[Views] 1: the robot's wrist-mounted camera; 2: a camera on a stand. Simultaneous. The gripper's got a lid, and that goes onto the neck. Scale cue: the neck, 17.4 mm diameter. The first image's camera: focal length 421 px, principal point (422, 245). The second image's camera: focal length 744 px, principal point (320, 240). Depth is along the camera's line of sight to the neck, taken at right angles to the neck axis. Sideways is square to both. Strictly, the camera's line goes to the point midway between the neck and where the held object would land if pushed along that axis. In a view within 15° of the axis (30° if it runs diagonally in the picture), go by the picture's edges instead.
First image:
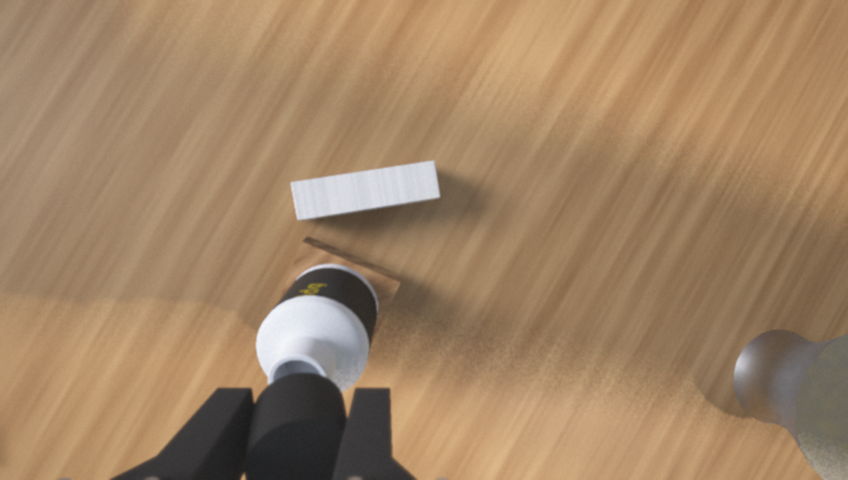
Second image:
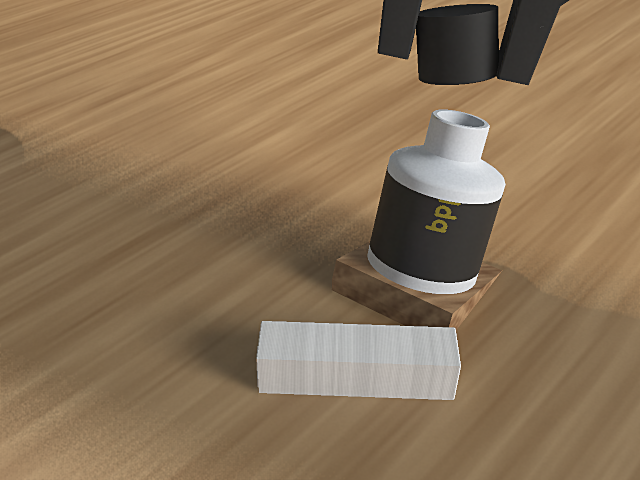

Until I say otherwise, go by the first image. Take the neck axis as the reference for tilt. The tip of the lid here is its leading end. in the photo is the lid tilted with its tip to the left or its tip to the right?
left

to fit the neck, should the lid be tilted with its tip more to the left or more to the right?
right

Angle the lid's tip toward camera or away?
toward

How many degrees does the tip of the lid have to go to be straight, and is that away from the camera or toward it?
7°, toward the camera
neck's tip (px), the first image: (297, 381)
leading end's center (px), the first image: (299, 410)
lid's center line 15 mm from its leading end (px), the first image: (300, 453)
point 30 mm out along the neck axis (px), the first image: (258, 465)
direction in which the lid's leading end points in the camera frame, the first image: [-0.28, -0.27, 0.92]
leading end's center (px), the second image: (458, 76)
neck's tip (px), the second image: (460, 118)
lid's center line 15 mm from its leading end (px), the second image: (456, 22)
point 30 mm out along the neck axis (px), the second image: (488, 15)
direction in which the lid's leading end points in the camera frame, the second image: [0.11, 0.91, 0.40]
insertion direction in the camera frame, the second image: [-0.17, 0.89, 0.43]
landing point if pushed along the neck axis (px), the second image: (448, 115)
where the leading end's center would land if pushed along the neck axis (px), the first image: (311, 383)
